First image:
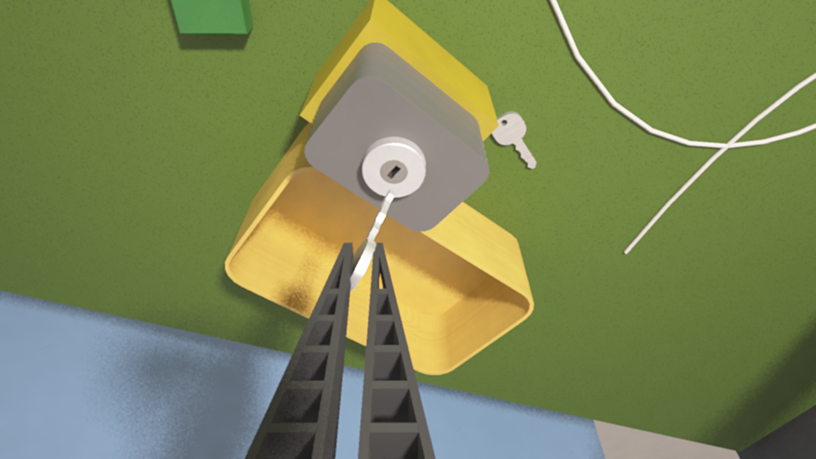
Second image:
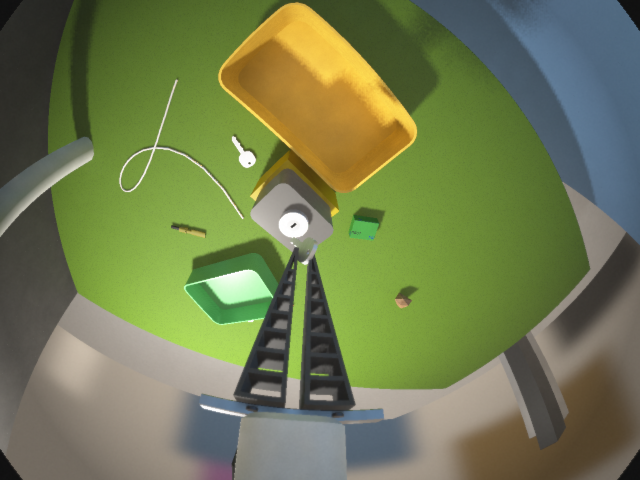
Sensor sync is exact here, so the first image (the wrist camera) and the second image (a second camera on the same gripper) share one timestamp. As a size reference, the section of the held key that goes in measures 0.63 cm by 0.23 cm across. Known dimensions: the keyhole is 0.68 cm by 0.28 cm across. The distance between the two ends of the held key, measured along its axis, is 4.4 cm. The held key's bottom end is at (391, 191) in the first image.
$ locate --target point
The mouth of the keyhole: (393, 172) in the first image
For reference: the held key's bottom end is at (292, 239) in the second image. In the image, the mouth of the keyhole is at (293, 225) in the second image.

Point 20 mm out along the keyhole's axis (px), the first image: (392, 198)
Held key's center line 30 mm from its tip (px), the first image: (362, 254)
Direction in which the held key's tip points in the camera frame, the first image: [0.36, -0.83, 0.43]
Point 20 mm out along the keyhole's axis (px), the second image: (292, 237)
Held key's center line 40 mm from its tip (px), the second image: (309, 252)
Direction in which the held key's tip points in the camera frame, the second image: [-0.42, -0.24, 0.87]
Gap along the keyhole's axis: 19 mm
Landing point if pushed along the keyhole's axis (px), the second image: (293, 228)
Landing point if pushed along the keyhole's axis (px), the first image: (393, 166)
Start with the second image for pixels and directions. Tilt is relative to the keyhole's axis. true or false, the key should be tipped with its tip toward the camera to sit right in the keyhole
true
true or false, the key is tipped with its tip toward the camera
false
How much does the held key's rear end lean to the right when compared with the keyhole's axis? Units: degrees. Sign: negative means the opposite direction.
+20
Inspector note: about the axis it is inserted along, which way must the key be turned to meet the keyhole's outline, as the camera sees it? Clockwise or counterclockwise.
clockwise
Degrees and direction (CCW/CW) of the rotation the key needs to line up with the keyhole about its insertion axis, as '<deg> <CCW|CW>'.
11 CW
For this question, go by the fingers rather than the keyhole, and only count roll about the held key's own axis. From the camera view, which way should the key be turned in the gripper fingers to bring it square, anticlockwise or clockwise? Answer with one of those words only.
anticlockwise
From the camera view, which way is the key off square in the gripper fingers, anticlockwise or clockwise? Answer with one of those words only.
clockwise
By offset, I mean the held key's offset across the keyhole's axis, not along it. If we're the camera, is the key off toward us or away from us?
away from us
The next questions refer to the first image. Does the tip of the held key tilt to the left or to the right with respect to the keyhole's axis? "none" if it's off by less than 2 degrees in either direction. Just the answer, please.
Right
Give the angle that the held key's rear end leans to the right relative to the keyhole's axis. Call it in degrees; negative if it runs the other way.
-19
